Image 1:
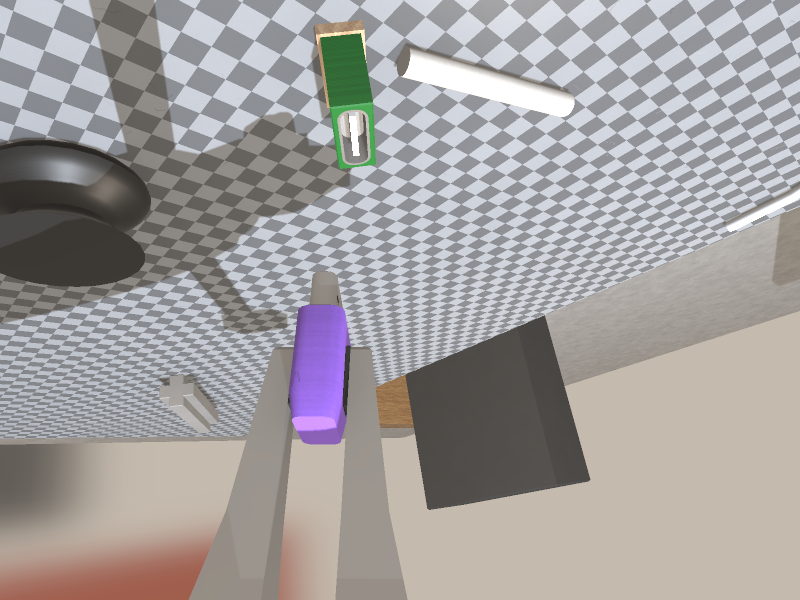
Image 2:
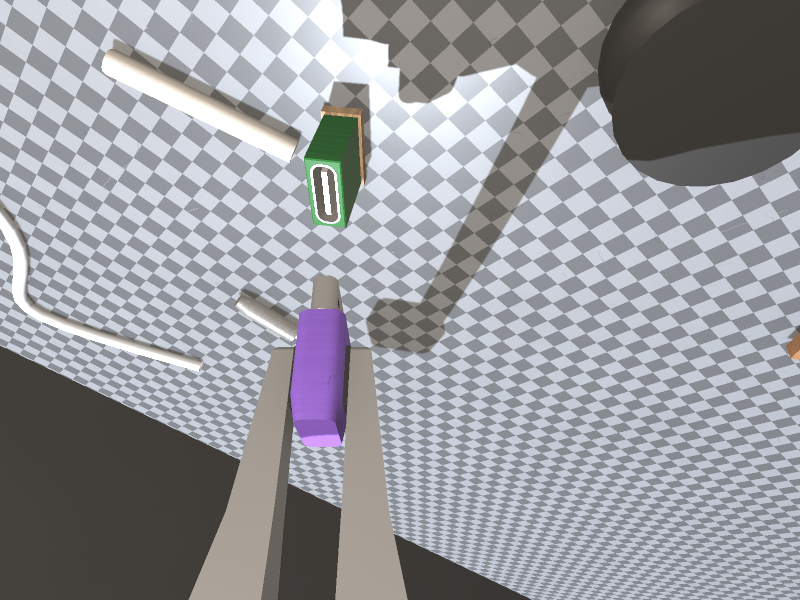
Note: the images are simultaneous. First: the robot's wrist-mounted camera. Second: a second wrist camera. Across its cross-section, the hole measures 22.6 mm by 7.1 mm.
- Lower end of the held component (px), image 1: (328, 294)
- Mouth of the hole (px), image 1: (354, 139)
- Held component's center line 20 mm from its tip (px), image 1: (323, 363)
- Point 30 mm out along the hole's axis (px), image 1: (368, 227)
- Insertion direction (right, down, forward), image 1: [-0.16, -0.91, 0.38]
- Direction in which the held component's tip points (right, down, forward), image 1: [0.00, -0.85, 0.53]
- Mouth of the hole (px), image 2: (325, 195)
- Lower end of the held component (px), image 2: (329, 297)
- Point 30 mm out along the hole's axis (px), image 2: (300, 258)
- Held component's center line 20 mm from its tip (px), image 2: (324, 366)
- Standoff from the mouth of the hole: 46.4 mm
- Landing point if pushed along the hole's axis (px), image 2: (363, 191)
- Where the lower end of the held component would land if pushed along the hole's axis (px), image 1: (312, 152)
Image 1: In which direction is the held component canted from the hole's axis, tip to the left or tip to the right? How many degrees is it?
9° right
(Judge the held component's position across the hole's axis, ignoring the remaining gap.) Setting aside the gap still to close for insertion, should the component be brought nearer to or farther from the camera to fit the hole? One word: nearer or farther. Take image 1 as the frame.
nearer
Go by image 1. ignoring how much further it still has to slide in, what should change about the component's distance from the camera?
make it closer
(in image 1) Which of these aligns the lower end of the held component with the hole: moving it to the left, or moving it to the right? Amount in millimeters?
12.9 mm right
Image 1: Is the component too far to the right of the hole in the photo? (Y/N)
N
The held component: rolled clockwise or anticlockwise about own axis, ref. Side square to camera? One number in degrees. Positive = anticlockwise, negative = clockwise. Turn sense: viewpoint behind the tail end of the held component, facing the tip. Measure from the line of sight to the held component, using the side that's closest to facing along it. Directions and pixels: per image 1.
9
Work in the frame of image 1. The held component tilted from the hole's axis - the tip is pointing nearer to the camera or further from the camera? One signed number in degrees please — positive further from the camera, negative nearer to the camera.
9
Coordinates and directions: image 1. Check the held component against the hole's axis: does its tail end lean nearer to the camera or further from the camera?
Nearer
